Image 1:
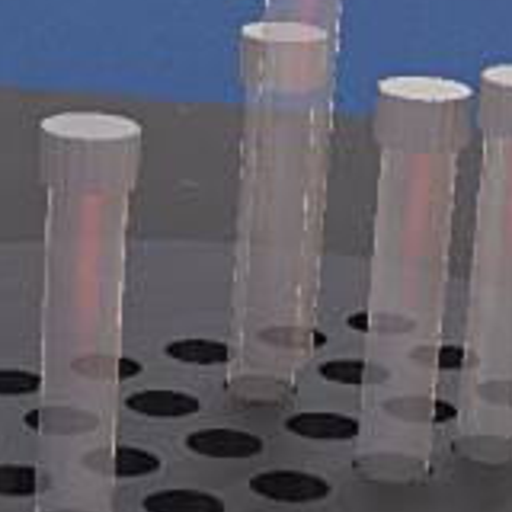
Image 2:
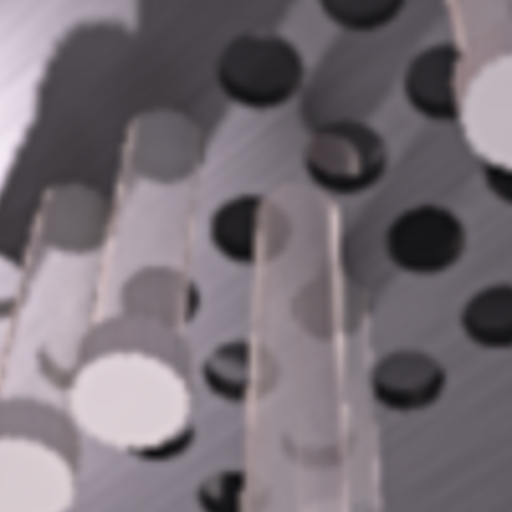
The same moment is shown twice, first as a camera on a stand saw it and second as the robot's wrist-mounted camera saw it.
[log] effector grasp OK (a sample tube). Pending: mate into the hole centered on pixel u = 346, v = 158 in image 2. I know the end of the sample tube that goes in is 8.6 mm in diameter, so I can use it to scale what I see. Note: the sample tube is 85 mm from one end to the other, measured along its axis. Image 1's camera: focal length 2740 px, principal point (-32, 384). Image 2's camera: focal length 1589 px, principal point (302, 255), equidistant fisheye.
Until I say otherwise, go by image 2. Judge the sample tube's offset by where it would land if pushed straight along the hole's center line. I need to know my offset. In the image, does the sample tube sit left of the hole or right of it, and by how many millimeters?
Left of it, 5.6 mm

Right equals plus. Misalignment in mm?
-5.6 mm

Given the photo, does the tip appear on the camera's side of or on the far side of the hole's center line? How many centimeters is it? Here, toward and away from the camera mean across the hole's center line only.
far side, 0.05 cm
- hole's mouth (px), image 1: (223, 443)
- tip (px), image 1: (275, 360)
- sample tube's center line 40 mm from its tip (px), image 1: (300, 40)
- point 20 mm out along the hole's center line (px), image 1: (233, 289)
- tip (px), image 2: (297, 214)
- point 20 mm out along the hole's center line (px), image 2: (352, 251)
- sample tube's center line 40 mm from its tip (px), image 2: (296, 442)
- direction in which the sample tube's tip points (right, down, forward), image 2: [0.00, -0.52, 0.85]
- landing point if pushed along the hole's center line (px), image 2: (297, 164)
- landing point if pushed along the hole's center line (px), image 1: (269, 446)

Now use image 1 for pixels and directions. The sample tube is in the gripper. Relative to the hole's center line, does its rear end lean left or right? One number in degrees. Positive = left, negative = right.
0
